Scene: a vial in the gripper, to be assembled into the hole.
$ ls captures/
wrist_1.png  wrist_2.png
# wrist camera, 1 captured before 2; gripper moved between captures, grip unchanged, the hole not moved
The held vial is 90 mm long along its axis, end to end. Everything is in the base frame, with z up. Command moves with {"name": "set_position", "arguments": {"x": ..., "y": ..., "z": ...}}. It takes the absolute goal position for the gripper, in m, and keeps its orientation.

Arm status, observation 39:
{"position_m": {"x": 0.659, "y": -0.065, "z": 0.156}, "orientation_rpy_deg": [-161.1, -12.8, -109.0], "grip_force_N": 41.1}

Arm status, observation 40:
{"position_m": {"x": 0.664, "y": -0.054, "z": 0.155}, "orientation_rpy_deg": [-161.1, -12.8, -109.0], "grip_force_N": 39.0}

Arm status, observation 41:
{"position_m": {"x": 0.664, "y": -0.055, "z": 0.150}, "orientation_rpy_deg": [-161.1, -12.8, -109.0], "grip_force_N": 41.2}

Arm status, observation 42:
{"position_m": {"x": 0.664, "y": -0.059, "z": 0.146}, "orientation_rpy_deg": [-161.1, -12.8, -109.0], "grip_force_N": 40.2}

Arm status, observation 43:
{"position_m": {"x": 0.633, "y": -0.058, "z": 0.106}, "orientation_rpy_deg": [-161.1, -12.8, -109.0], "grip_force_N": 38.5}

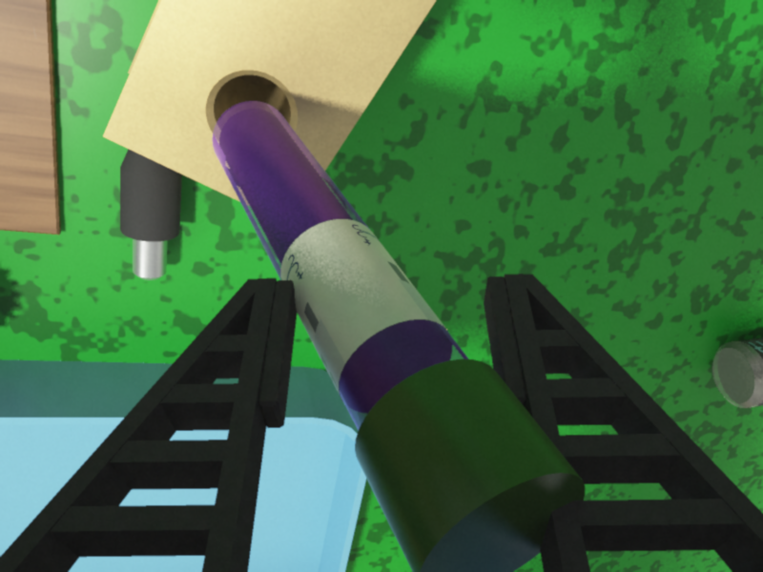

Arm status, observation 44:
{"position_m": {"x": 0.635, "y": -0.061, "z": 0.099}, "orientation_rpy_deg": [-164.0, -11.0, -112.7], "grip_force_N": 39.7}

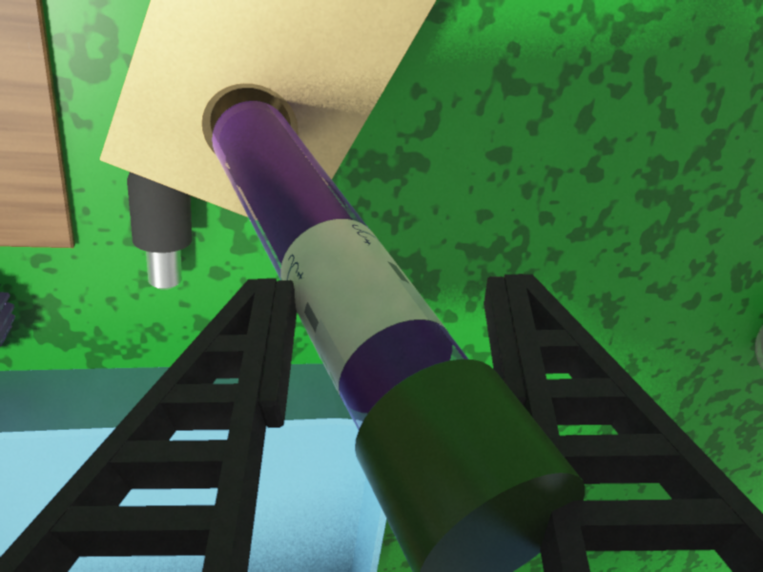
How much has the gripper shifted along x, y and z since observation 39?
{"x": -0.024, "y": 0.004, "z": -0.057}
